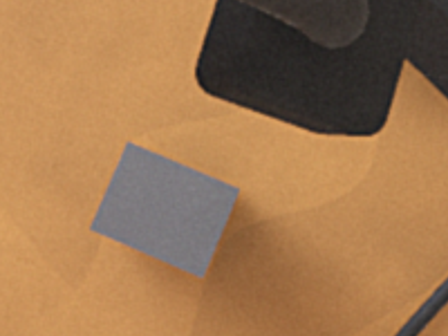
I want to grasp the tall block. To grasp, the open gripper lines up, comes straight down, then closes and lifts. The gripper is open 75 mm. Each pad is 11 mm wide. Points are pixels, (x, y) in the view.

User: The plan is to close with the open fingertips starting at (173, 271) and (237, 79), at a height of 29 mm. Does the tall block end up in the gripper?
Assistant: Yes.
